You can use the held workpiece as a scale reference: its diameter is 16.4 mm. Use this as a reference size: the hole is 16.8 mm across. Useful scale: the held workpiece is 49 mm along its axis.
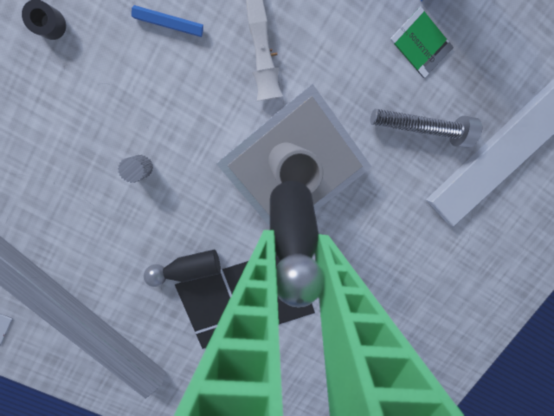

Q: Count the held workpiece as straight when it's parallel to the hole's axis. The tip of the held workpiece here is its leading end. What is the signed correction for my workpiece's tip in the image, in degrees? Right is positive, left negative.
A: -3.2°

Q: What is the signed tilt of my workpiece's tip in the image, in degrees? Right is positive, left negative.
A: 3.2°

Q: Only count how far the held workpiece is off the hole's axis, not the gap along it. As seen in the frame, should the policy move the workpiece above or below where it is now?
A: Above

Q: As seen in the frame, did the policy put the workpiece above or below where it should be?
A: Below

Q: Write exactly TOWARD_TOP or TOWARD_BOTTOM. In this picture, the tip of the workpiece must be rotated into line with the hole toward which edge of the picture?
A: TOWARD_BOTTOM

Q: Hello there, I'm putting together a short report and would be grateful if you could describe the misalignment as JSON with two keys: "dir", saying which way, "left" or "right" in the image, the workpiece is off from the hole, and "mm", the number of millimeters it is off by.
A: {"dir": "left", "mm": 5}

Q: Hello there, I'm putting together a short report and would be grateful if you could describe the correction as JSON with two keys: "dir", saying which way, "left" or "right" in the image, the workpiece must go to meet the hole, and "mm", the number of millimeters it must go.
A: {"dir": "right", "mm": 5}

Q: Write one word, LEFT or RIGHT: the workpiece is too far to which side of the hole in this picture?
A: LEFT
